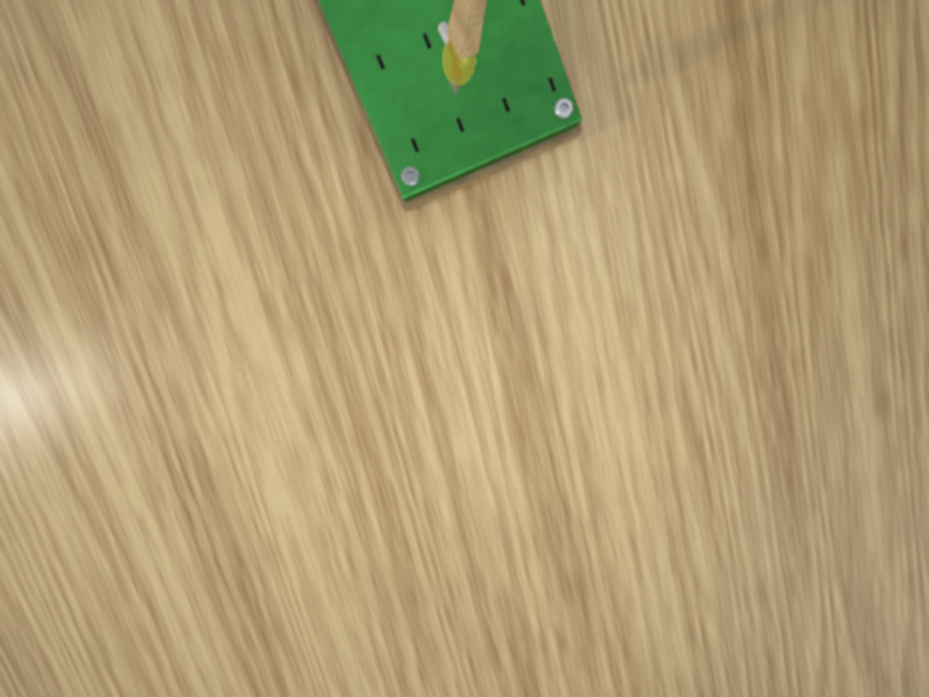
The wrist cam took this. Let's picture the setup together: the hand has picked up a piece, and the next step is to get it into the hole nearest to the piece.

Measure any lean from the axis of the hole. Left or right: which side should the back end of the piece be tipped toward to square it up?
Left
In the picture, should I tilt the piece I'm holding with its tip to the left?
No
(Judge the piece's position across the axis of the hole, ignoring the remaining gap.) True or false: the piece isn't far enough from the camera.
False
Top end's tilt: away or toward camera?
away
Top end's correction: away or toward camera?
toward
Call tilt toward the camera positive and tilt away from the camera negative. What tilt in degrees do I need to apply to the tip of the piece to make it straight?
-13°
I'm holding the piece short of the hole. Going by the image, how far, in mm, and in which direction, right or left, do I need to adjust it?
2.4 mm, right
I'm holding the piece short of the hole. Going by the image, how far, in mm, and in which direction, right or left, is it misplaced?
2.4 mm, left
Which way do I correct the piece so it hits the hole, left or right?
right
